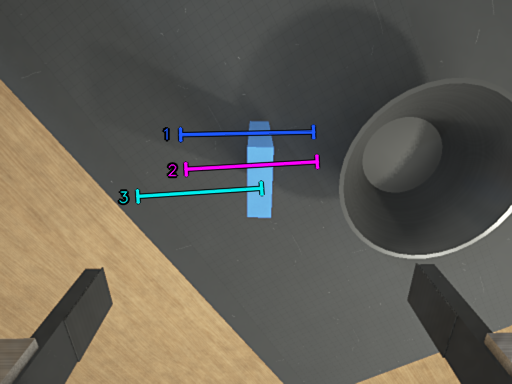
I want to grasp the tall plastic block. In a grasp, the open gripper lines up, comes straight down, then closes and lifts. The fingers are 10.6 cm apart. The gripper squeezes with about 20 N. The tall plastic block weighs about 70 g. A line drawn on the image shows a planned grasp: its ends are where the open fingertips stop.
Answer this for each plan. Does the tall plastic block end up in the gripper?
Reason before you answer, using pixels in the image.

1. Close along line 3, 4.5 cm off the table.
Open fingertips: (137, 196) and (261, 188)
Way in: a finger hits the tall plastic block at (263, 216).
Answer: No
